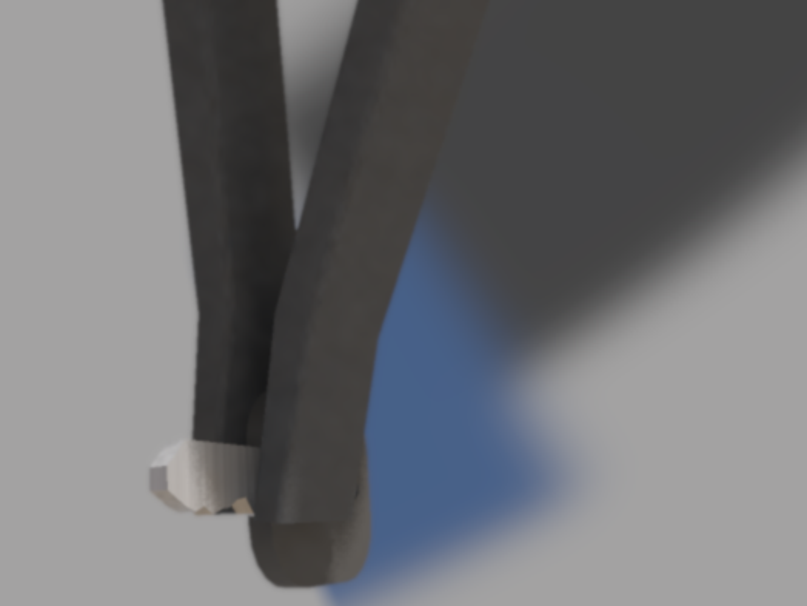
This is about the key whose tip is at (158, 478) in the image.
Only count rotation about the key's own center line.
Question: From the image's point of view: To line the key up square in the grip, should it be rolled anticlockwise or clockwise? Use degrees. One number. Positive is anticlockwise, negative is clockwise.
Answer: -9.0
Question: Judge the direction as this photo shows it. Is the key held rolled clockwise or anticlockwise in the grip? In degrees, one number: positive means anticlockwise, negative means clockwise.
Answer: 9.0
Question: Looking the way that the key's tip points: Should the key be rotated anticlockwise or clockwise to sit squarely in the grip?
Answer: anticlockwise
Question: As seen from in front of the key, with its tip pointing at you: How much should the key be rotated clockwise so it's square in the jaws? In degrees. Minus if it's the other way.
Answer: 9.0
